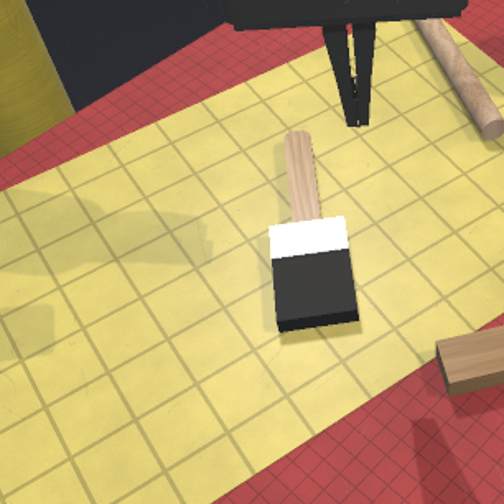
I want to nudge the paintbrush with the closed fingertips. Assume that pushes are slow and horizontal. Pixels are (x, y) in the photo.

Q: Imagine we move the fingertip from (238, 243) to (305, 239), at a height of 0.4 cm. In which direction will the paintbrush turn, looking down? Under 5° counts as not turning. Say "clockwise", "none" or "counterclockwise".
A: none
